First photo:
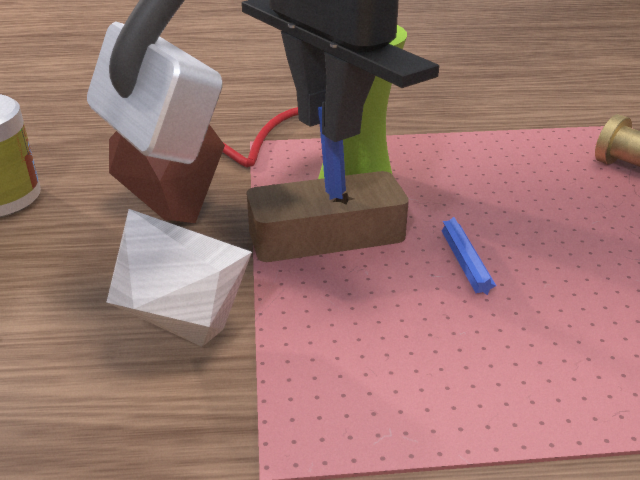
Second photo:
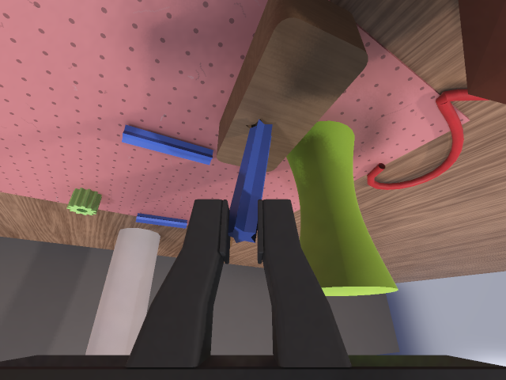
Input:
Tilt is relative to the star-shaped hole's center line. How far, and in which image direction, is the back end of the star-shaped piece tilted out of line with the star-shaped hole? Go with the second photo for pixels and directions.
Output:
8° to the left
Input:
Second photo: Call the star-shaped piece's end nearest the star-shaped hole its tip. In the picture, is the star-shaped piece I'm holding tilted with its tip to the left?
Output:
No
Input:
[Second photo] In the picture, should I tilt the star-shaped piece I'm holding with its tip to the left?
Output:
Yes
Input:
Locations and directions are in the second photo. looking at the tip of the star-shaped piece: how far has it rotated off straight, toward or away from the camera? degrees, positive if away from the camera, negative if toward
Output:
+12°
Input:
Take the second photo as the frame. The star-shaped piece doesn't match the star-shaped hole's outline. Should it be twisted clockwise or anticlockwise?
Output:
clockwise
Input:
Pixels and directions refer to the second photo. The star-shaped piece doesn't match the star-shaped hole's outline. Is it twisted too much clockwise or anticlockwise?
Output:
anticlockwise
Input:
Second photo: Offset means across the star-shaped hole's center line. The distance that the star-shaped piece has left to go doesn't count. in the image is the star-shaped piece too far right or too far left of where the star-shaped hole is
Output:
too far right
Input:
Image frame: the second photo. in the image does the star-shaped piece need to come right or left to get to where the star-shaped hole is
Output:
left
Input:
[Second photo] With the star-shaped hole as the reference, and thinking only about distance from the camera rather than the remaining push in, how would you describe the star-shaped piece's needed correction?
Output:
Further from the camera
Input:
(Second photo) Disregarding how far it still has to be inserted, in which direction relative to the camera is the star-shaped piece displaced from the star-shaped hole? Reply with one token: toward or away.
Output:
toward
